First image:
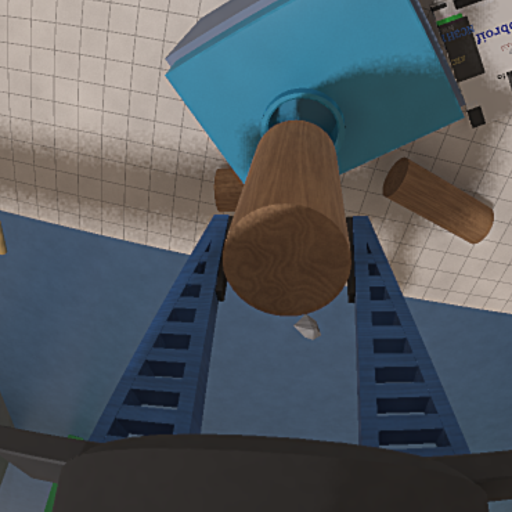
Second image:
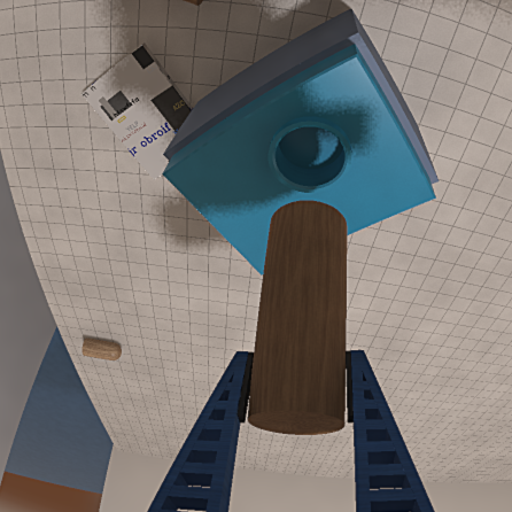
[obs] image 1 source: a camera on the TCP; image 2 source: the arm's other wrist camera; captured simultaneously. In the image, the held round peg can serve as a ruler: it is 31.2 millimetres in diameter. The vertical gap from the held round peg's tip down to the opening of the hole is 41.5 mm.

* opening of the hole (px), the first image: (302, 132)
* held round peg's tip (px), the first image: (295, 159)
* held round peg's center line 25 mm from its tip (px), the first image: (293, 182)
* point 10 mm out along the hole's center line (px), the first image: (301, 142)
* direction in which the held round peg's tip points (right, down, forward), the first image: [-0.04, -0.39, 0.92]
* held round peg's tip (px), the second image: (308, 226)
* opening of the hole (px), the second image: (309, 158)
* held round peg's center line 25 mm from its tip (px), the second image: (304, 277)
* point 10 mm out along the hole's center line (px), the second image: (309, 169)
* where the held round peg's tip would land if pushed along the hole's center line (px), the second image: (312, 174)
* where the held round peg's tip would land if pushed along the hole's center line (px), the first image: (301, 114)

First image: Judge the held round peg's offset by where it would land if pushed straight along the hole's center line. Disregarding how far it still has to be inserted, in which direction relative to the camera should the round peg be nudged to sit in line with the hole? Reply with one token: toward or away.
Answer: away

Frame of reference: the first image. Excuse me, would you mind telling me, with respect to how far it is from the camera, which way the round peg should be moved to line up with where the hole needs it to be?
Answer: Farther from the camera

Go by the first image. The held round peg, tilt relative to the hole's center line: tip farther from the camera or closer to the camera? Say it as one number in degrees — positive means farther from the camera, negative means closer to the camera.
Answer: 11.9

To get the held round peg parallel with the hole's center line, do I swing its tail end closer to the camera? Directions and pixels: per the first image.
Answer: no

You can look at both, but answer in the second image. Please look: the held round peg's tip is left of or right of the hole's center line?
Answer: right
